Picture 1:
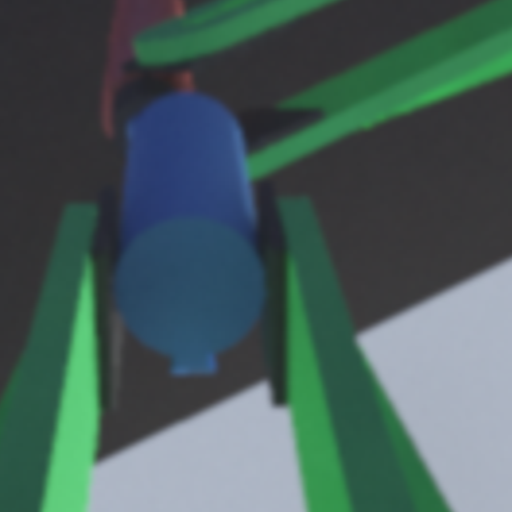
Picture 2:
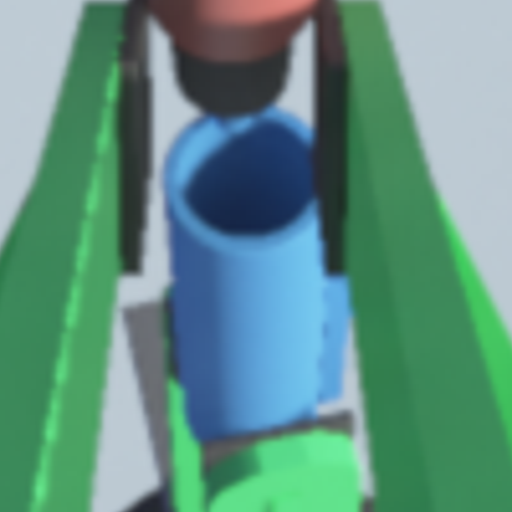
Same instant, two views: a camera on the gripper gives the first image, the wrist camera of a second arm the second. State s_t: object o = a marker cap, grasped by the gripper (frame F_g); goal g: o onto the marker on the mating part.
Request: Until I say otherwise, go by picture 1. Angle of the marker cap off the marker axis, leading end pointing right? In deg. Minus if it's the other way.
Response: 1

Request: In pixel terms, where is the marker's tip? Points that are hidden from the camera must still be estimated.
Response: (147, 143)

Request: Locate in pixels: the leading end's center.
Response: (185, 146)

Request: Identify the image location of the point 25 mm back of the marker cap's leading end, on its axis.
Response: (187, 201)

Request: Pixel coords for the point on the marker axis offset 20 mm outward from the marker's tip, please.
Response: (147, 183)

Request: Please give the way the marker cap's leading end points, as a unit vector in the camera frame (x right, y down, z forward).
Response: [0.02, -0.33, 0.94]

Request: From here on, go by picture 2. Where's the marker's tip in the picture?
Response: (231, 116)

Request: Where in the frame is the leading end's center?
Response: (247, 175)

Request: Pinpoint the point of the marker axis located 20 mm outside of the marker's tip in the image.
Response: (232, 221)

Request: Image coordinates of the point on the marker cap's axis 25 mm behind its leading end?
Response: (248, 294)

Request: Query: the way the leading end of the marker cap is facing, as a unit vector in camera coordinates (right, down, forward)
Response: [-0.06, -0.51, -0.86]

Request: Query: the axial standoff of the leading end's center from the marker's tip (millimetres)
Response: 2

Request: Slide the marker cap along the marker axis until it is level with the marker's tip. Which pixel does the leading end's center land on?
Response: (247, 165)

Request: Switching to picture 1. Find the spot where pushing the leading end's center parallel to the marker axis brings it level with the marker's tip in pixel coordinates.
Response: (185, 143)
